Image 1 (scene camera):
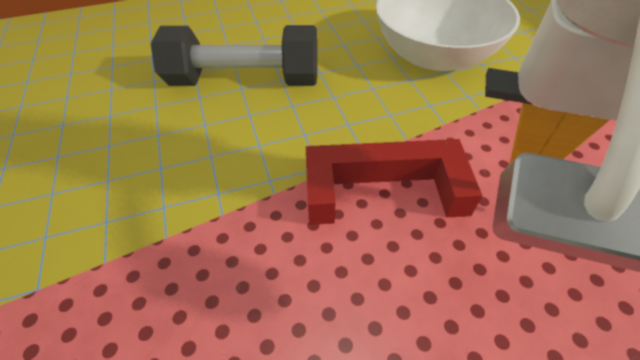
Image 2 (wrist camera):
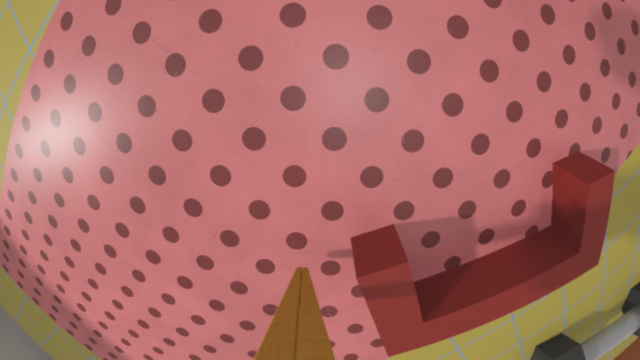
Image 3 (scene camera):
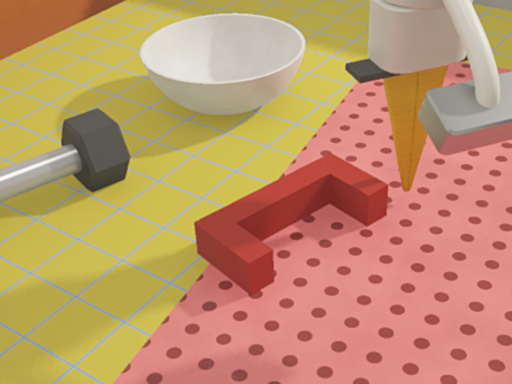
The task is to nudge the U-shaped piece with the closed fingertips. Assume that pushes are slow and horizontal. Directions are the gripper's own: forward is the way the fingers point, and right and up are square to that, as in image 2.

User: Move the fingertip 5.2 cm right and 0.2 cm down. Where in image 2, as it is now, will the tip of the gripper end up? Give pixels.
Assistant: [412, 270]

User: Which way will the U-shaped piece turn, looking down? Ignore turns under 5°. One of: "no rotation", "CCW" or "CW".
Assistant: no rotation

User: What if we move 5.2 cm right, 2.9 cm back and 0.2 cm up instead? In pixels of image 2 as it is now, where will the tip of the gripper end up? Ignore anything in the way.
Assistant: [429, 308]

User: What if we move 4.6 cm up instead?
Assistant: [297, 179]

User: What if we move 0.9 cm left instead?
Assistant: [283, 269]

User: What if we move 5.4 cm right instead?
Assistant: [416, 266]
